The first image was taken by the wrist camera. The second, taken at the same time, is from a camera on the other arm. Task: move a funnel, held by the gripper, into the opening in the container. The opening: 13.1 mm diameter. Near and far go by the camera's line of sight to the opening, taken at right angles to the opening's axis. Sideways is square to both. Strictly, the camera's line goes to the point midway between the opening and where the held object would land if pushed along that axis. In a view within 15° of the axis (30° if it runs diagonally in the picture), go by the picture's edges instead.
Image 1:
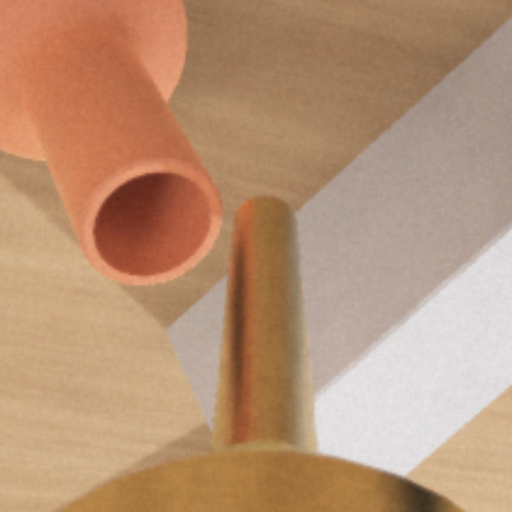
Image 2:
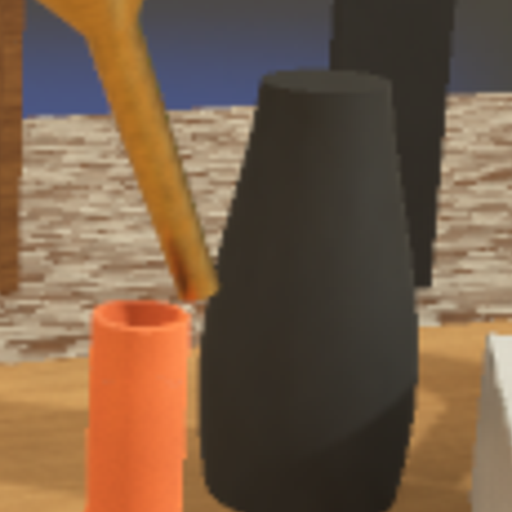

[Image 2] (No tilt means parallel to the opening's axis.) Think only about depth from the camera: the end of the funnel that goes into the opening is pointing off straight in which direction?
Away from the camera
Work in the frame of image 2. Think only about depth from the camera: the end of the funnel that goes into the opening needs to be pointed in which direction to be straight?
Toward the camera
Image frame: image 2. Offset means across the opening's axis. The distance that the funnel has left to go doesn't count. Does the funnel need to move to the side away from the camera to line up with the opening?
No
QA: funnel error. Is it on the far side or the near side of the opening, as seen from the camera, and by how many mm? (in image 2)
Far side, 7.7 mm
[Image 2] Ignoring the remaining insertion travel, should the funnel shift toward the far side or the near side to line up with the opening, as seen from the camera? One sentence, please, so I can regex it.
It should shift toward the near side.
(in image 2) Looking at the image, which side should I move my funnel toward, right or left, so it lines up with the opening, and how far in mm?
Left, 9.4 mm
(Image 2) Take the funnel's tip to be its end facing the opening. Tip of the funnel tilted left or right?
Right
